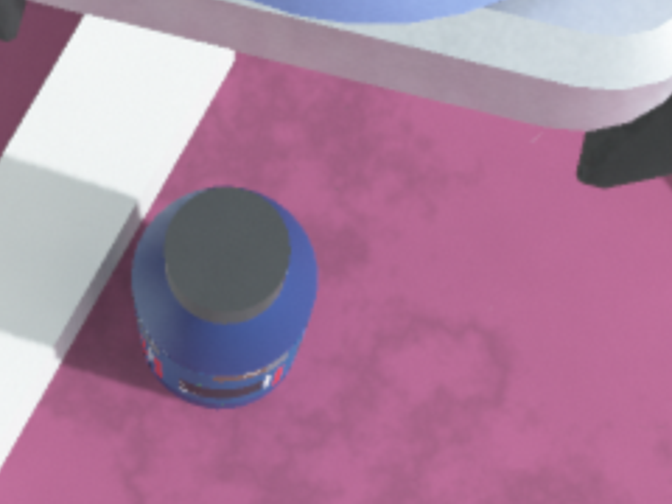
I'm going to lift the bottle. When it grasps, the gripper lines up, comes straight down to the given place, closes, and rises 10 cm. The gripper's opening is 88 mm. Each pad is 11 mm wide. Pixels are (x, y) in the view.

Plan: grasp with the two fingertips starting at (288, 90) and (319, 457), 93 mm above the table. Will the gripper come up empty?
Yes
